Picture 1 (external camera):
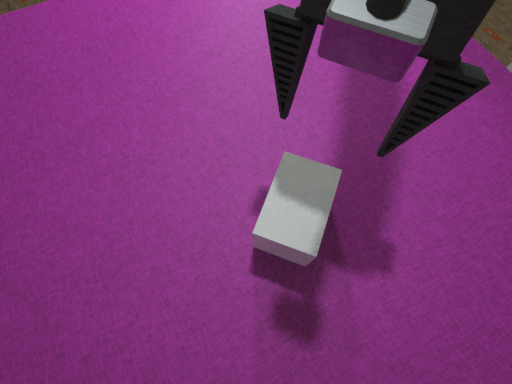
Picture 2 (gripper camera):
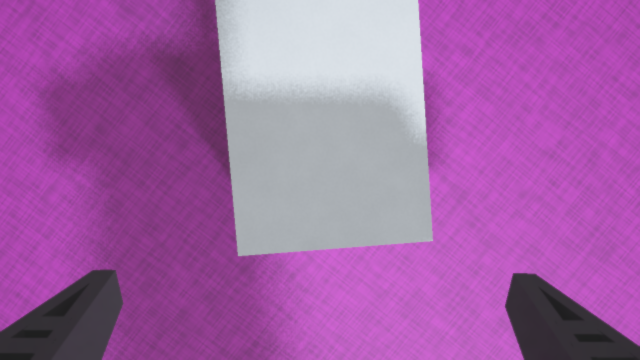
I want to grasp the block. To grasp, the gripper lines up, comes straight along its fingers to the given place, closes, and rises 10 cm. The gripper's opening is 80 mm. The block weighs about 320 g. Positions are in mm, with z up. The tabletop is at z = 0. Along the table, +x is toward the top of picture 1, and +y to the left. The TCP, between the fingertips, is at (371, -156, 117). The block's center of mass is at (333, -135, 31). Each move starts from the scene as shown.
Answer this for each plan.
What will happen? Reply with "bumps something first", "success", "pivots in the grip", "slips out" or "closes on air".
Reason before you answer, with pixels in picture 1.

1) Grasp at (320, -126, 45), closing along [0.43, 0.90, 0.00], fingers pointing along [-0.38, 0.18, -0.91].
Open fingertips: (252, 202) and (326, 235)
Their height above the table: 45 mm
Way in: clear.
The fingers overlap it by 21 mm from their tips.
Width at the pads: 62 mm
Once gripped, the pads press on it head-on.
Weight: about 320 g
Center of mass: (295, 210)
The pads can hold that.
Answer: success

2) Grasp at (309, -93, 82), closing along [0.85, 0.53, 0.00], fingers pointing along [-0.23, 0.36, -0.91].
Open fingertips: (231, 182) and (280, 257)
Their height above the table: 82 mm
Way in: clear.
Between the pads: nothing. They close 19 mm short of it.
Answer: closes on air

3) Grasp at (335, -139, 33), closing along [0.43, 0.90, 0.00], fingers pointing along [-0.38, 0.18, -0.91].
Open fingertips: (264, 192) and (334, 223)
Their height above the table: 33 mm
Way in: clear.
The fingers overlap it by 35 mm from their tips.
Width at the pads: 62 mm
Once gripped, the pads press on it head-on.
Weight: about 320 g
Center of mass: (295, 210)
The pads can hold that.
Answer: success
